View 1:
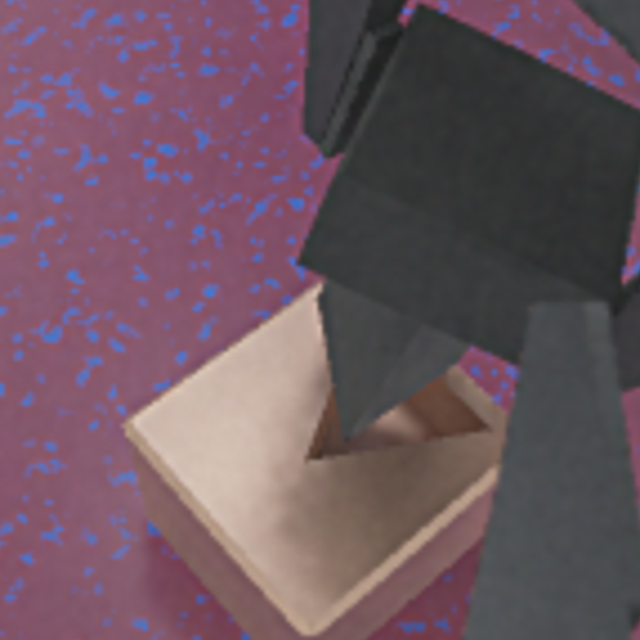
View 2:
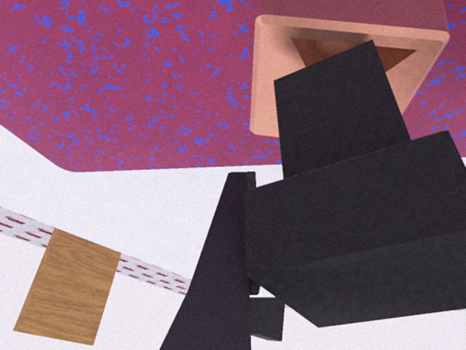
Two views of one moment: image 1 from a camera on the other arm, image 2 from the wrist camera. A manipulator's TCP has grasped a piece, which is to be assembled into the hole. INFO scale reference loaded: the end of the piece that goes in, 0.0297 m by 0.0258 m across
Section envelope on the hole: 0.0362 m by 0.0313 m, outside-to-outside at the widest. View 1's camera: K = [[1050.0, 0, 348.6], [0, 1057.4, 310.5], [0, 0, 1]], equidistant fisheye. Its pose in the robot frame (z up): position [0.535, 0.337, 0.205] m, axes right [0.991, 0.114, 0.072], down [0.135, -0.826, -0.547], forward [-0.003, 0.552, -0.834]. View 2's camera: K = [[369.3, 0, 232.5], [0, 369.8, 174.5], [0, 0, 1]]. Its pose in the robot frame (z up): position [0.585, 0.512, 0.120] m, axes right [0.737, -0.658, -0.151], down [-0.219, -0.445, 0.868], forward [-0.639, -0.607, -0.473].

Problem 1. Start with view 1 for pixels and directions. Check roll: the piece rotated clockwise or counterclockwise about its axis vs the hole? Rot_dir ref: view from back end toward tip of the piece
Counterclockwise
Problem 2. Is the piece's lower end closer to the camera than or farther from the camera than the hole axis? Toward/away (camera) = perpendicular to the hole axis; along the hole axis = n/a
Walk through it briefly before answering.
View 1: tip at [372, 368], hole at [387, 396]
View 2: tip at [328, 80], hole at [344, 70]
Let g be the gap along the axis, d the offset away from view 1's camera, and s the offset to the right in view 1
s ≈ -3.8 mm
In view 1 it looks 4.5 mm out along the axis: 0.49 g + 0.87 d + 0.02 s = 4.5
In view 2 it looks 2.7 mm out along the axis: 0.71 g - 0.65 d - 0.28 s = 2.7
Solving: g = 4.7 mm, d = 2.6 mm
Final answer: Farther
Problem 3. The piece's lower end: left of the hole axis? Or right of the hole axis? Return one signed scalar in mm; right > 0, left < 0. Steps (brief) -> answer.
Tip at [372, 368], hole at [387, 396]
Gap along the axis ≈ 4.7 mm
Pushed straight in, it lands at [370, 380]
Its miss has a component of 19.8 px left
Scale that way ≈ 5.27 px/mm
Offset = 19.8 / 5.27 = 3.8 mm
Final answer: -3.8
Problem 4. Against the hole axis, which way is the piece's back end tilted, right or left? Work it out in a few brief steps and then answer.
Tip at [372, 368]
50 mm back along its center line: [470, 210]
If it were straight, that would be at [403, 196]
The difference has a component of 68.5 px right
At about 6.76 px/mm, that's 68.5 / 6.76 = 10.1 mm
Its back end leans asin(10.1 / 50) = 12° that way, so its tip points left
Final answer: Right
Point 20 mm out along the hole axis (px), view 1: [399, 340]
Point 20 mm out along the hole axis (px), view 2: [343, 121]
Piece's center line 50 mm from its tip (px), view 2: [362, 223]
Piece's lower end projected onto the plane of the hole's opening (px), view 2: [329, 69]
